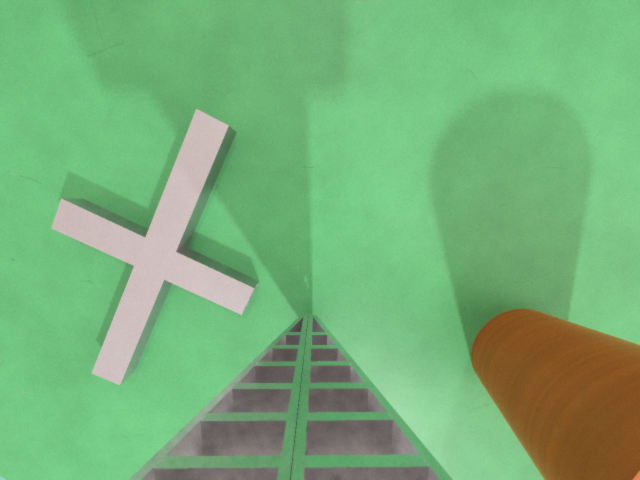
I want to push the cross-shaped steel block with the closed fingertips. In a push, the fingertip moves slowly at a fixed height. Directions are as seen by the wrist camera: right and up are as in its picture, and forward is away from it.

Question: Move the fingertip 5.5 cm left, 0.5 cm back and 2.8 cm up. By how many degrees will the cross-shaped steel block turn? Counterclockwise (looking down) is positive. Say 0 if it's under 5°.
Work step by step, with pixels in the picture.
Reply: The push goes from [308, 324] to [211, 278].
In the picture, it goes mostly left.
The center of mass is at [161, 256].
The push's line passes through the center of mass.
Pushing left, through the center of mass, slides it with almost no turn.
Answer: 0
